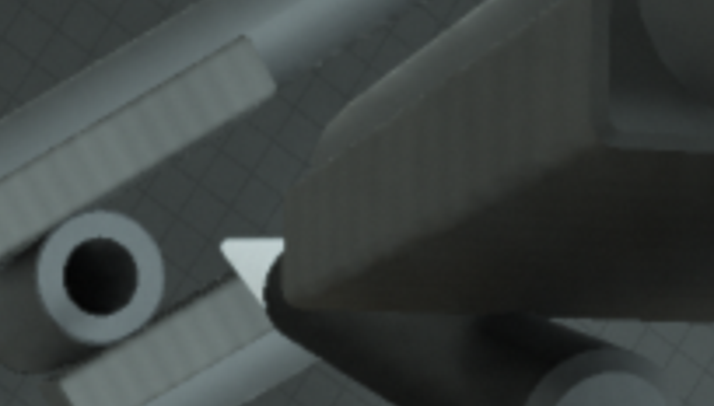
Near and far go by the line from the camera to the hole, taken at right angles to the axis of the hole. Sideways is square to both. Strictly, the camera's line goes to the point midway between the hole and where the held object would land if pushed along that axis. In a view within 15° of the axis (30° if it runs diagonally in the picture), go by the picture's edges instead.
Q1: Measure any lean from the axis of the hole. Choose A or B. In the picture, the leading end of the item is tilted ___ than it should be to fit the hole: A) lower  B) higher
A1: B
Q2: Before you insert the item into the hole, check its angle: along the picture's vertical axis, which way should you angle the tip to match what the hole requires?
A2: Down
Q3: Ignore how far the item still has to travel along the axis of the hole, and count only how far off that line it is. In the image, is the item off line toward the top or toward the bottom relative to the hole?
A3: Toward the bottom
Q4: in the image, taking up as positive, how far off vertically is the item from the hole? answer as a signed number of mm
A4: -3.6 mm
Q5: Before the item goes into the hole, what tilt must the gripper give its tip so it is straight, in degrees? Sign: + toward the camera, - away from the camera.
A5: +12°
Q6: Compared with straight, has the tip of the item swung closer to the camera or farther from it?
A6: farther
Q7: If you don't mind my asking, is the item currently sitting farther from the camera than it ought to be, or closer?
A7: farther
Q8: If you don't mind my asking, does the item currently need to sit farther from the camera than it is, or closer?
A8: closer
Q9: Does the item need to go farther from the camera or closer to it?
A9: Closer to the camera, by 5.3 mm.
